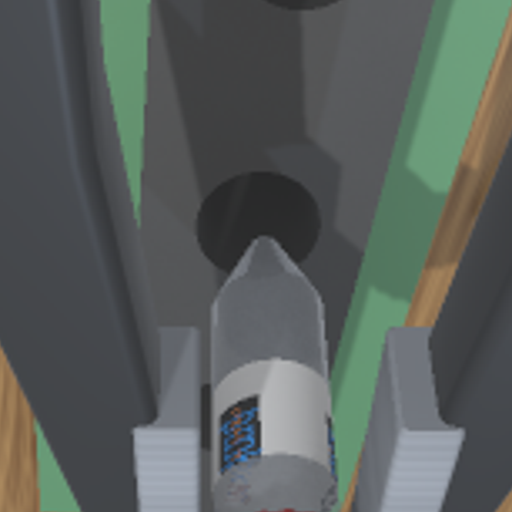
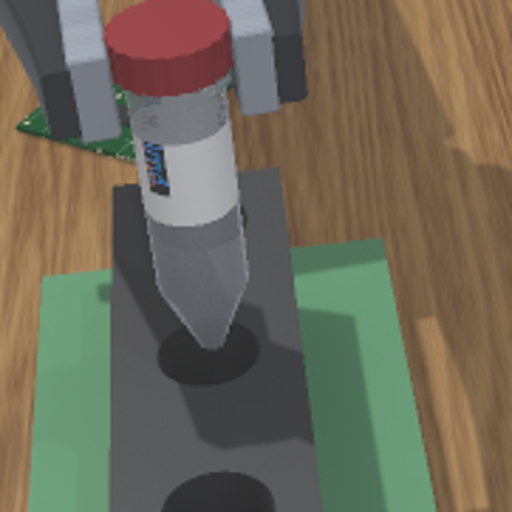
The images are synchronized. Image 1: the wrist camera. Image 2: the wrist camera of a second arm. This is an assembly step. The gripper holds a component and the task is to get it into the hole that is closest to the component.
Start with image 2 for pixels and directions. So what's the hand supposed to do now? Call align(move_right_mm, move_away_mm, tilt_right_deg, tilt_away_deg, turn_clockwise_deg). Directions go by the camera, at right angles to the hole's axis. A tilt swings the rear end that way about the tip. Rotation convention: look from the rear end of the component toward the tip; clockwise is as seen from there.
align(-0.9, 1.1, 0, 0, 0)
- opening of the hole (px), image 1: x=258, y=228
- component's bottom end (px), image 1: x=264, y=247
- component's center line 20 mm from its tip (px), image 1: x=268, y=341
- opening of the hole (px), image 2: x=208, y=352
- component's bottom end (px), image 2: x=212, y=342
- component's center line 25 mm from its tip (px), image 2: x=196, y=231
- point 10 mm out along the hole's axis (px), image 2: x=202, y=309
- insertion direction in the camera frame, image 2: [0.09, 0.75, 0.65]
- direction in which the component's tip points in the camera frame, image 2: [0.09, 0.75, 0.65]
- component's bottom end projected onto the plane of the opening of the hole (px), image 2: x=214, y=355
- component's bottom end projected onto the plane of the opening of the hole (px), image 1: x=263, y=234
